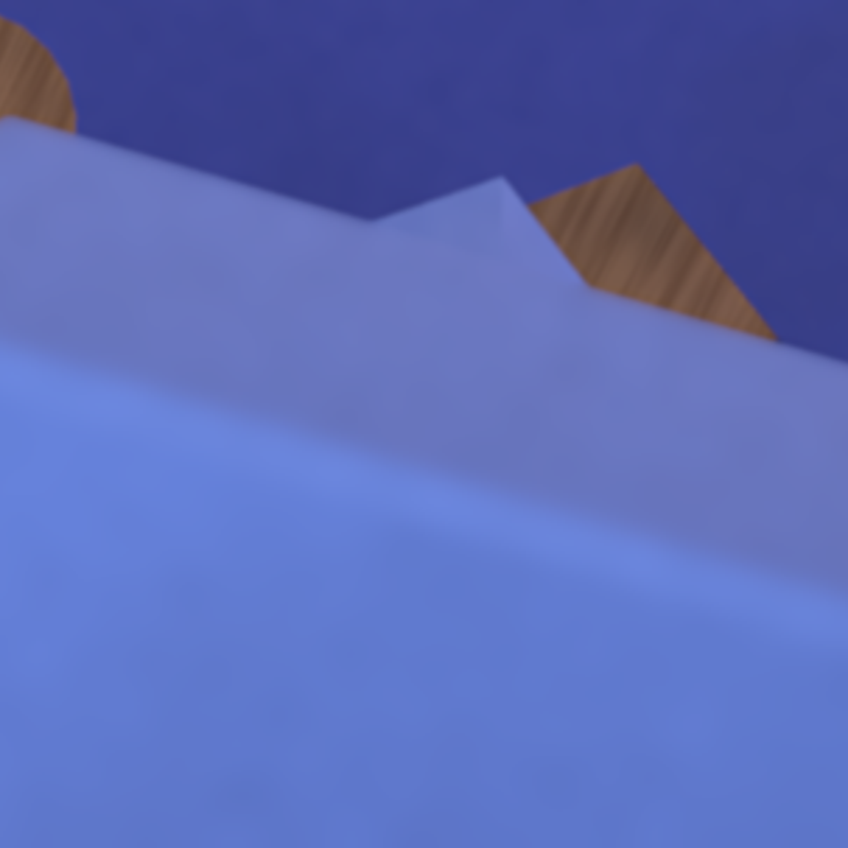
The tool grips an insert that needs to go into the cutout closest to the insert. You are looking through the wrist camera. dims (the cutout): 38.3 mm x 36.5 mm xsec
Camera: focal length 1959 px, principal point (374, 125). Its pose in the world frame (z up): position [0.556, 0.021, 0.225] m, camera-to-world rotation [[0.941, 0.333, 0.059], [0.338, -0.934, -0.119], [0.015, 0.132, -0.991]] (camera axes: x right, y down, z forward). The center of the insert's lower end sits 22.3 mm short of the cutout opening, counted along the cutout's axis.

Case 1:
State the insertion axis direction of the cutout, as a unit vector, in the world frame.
[0.00, 0.00, -1.00]
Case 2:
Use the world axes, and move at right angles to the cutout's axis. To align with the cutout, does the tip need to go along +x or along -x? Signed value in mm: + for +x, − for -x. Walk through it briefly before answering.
Move right ≈ 14.8 mm, along [0.94, 0.34, 0.00]
Move down in the image ≈ 4.9 mm, along [0.34, -0.94, 0.00]
x: 14.8 × 0.94 + 4.9 × 0.34 = 15.6 mm
Final answer: 15.6
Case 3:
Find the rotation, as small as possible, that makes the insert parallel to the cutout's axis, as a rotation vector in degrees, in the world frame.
[0, 5, 0]
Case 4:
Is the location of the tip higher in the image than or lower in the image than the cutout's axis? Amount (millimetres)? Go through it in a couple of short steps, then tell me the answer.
Tip at (444, 367), cutout at (582, 357)
Gap along the axis ≈ 22.3 mm
Pushed straight in, it lands at (433, 309)
Its miss has a component of 48.5 px up in the image
Scale that way ≈ 9.91 px/mm
Offset = 48.5 / 9.91 = 4.9 mm
Final answer: higher, 4.9 mm
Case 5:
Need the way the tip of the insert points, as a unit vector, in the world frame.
[0.08, 0.01, -1.00]
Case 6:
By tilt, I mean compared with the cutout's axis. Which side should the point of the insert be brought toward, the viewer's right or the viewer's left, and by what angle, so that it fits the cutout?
The viewer's left, 5°
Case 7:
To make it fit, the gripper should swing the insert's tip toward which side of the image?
Left
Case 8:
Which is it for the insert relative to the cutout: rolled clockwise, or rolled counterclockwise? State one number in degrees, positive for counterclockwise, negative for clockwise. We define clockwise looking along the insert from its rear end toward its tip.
-1
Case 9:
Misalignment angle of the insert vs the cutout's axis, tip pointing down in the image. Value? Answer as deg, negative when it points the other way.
1
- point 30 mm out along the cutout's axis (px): (625, 447)
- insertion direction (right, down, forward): [-0.02, -0.13, 0.99]
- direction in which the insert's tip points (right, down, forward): [0.06, -0.11, 0.99]
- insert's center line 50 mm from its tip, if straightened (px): (486, 573)
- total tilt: 5 deg
